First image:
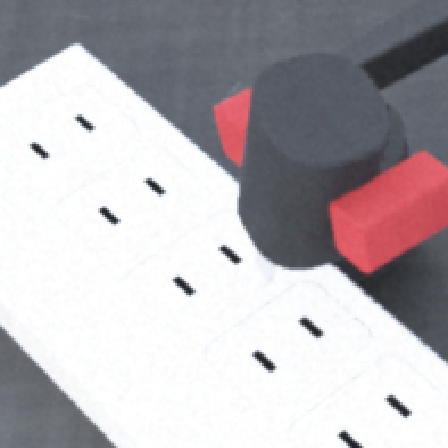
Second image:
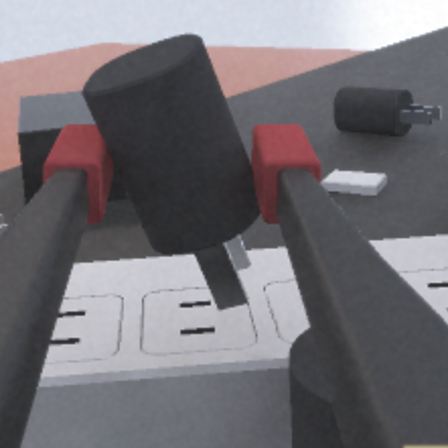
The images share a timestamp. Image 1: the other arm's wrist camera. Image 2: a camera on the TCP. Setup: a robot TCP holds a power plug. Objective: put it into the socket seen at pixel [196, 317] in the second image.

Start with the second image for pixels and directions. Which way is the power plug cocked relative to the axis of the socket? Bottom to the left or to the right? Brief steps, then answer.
Bottom at (235, 287)
50 mm back along its center line: (143, 68)
If it were straight, that would be at (221, 44)
The difference has a component of 78.5 px to the left
At about 5.3 px/mm, that's 78.5 / 5.3 = 14.8 mm
Its top leans asin(14.8 / 50) = 17° that way, so its bottom points to the right
=> Right
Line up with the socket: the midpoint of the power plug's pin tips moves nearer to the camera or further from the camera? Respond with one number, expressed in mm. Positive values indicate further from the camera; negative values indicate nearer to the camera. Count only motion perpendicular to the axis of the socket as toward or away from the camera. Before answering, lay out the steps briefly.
The second image: bottom at (235, 287), socket at (196, 317)
The first image: bottom at (290, 263), socket at (287, 344)
Let g be the gap along the axis, d the offset away from the second image's camera, and s the offset to the right in the second image
s ≈ 8.8 mm
In the second image it looks 5.3 mm out along the axis: 0.89 g + 0.45 d - 0.01 s = 5.3
In the first image it looks 5.1 mm across the axis (right is positive): -0.92 d - 0.4 s = 5.1
Solving: g = 10.8 mm, d = -9.4 mm
=> 9.4
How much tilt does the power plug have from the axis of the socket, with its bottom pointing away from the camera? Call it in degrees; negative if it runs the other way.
8
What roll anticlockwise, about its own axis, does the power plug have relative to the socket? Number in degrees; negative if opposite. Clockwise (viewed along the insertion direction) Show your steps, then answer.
Across its bottom, its midline runs from (221, 291) to (250, 283)
Matched to the socket, that would run from (221, 292) to (250, 281)
So it's rolled about 11° clockwise
=> -11
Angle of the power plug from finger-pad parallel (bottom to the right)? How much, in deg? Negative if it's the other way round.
21
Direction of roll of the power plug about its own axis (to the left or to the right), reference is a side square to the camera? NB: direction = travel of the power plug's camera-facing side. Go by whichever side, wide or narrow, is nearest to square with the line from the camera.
Left
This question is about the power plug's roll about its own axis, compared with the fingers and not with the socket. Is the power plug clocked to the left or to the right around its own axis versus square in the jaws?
Left
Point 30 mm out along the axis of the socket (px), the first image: (260, 247)
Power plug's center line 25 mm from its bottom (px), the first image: (304, 193)
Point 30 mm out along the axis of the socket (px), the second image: (187, 186)
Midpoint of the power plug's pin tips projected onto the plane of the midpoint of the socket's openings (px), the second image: (238, 335)
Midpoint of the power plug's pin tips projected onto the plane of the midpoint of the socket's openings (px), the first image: (299, 296)
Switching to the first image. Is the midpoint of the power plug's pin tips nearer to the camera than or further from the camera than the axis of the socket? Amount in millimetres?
11.9 mm further
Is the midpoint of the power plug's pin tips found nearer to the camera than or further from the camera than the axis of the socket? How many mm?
11.9 mm further
